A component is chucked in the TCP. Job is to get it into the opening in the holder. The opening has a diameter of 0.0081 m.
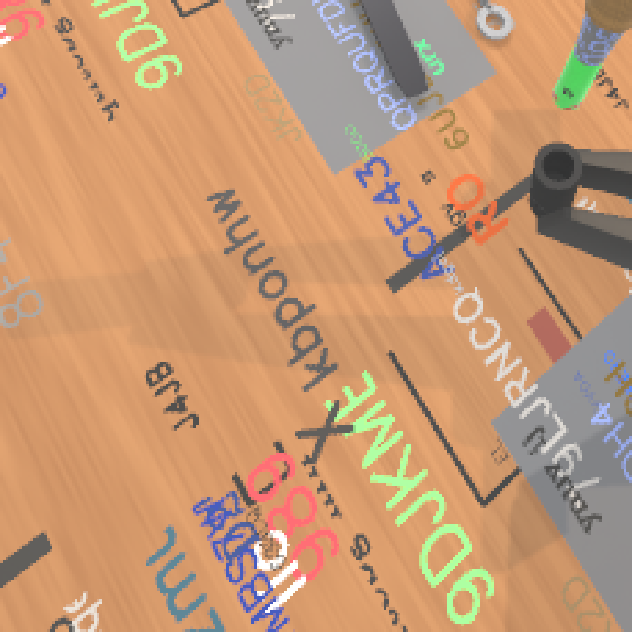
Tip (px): [567, 97]
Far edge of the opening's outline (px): [561, 150]
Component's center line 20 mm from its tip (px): [589, 52]
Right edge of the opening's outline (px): [574, 169]
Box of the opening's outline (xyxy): [542, 149, 574, 181]
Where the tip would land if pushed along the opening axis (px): [558, 138]
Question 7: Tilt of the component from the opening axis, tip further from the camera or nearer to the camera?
Nearer
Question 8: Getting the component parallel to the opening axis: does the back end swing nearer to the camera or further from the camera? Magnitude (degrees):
9° nearer
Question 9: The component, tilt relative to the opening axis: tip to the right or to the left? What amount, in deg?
8° left
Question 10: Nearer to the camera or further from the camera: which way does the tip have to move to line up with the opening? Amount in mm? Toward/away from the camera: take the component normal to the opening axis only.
7 mm nearer
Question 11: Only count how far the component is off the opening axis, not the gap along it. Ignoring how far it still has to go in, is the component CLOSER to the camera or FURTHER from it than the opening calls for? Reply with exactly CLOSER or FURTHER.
FURTHER
